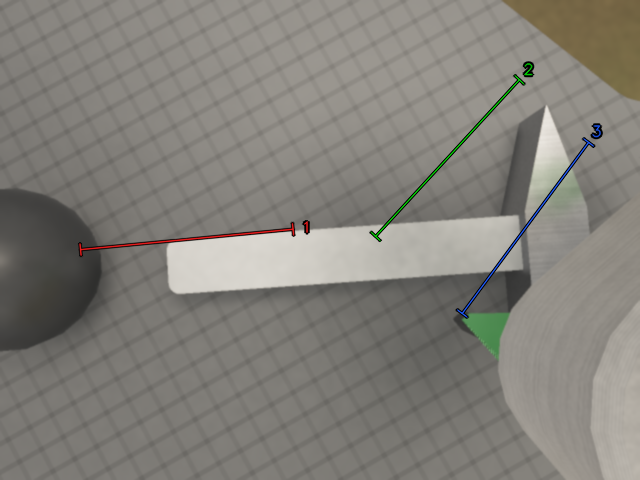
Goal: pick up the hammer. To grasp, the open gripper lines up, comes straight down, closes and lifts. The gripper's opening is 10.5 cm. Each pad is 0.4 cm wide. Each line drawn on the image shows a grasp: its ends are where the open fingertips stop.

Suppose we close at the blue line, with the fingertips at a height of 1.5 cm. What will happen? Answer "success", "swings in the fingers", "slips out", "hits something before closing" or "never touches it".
slips out
